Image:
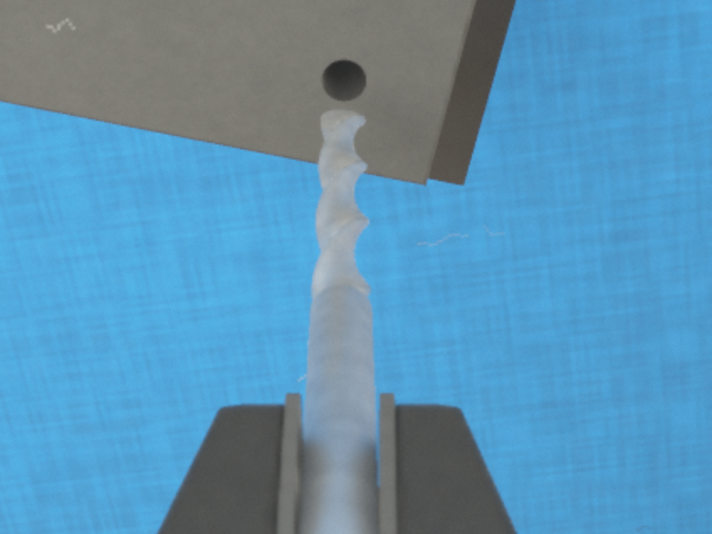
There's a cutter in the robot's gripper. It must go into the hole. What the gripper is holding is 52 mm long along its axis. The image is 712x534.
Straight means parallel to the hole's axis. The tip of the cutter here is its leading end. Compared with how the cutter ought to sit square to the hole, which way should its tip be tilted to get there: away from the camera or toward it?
Toward it
